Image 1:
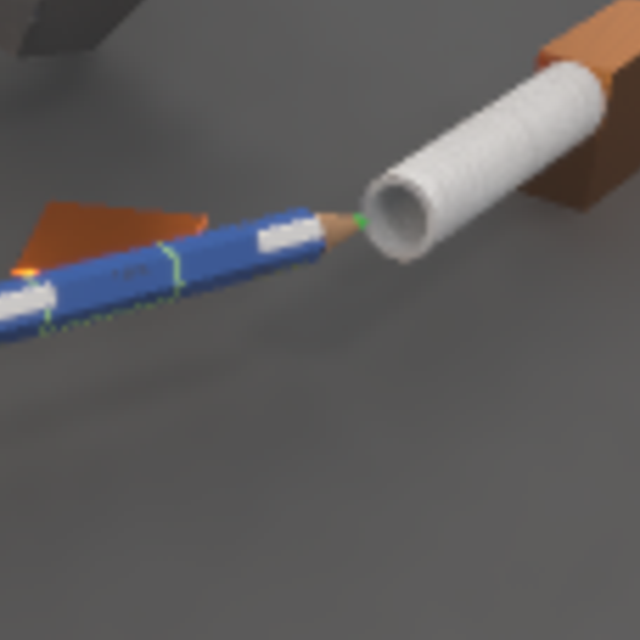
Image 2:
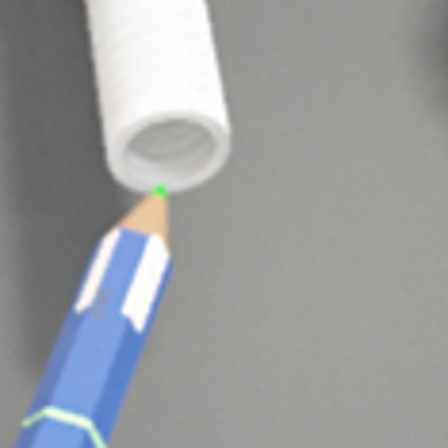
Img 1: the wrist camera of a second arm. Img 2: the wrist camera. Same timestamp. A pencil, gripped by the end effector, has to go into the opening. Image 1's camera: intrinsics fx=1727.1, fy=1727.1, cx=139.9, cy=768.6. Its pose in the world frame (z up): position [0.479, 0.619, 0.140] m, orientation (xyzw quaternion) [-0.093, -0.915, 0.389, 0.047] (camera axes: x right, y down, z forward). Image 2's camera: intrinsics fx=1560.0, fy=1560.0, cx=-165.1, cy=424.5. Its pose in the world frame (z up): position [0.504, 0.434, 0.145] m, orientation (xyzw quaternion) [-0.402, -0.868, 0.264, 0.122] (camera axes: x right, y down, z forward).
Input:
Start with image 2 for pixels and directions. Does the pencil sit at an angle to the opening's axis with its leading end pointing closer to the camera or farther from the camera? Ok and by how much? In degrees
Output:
7.4° farther

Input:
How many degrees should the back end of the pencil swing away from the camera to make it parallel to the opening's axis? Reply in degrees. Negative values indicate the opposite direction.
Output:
7.4

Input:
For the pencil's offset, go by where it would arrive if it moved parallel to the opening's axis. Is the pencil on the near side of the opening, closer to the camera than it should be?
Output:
Yes

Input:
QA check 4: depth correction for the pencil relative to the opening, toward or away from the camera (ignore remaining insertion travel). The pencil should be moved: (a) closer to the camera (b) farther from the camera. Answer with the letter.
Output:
b

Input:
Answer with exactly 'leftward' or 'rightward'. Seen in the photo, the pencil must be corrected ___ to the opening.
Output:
rightward

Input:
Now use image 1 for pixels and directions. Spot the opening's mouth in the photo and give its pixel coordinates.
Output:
[398, 218]

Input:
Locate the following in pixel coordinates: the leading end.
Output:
[367, 221]

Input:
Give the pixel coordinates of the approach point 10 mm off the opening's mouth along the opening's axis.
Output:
[363, 241]

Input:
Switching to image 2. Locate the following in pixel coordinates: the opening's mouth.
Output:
[168, 152]

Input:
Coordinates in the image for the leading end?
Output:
[161, 185]

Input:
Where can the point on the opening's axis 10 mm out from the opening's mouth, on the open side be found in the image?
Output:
[179, 220]

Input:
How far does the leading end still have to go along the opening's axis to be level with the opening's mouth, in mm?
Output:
6 mm

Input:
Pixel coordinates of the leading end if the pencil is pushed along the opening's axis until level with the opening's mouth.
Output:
[155, 143]

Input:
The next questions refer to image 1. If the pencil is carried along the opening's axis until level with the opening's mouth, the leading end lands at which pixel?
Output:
[389, 206]
